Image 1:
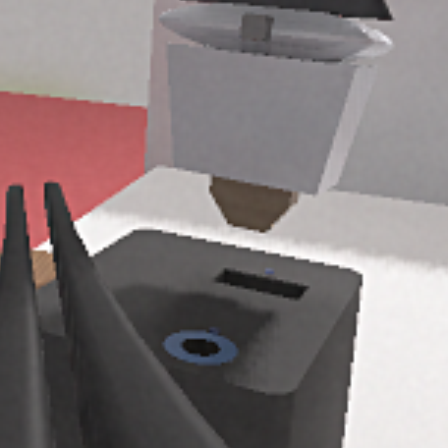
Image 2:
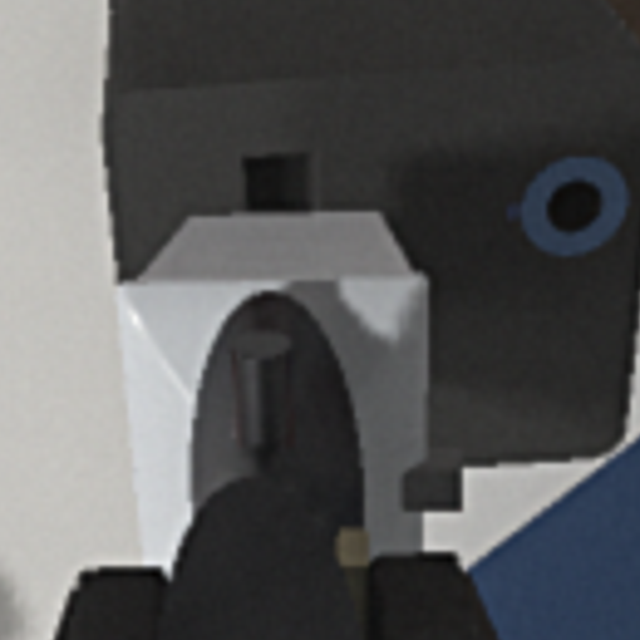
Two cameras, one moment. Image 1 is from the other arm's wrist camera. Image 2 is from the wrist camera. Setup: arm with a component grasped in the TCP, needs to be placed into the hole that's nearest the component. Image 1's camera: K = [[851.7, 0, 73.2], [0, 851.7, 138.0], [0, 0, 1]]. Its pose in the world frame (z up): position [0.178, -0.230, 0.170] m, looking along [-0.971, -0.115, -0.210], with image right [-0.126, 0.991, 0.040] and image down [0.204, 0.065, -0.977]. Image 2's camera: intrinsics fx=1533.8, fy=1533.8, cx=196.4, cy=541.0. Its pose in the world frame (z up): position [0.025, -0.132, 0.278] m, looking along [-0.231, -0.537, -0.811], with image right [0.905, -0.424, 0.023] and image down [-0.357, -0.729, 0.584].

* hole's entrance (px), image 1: (259, 283)
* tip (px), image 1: (248, 227)
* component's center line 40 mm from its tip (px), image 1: (276, 36)
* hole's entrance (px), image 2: (282, 227)
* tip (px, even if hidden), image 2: (290, 294)
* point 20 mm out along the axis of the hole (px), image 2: (294, 302)
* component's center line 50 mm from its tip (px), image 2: (275, 533)
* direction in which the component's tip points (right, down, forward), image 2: [0.08, -0.56, 0.82]
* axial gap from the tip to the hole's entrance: 11.7 mm
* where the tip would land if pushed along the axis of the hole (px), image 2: (283, 252)
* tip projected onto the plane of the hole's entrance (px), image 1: (244, 280)

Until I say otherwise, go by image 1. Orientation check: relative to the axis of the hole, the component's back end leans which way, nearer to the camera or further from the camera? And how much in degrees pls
further, 5°

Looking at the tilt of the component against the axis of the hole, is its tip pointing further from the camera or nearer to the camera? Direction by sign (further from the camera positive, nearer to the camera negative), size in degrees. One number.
-5

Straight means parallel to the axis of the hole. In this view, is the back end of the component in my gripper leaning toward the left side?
No

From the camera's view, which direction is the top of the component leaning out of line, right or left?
Right

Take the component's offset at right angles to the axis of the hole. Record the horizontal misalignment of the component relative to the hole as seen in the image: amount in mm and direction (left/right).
3.2 mm left

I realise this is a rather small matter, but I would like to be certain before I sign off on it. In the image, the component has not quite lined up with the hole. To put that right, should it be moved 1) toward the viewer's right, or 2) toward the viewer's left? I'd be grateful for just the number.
1

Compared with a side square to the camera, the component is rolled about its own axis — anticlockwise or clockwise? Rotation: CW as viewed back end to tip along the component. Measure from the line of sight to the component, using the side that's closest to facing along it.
clockwise
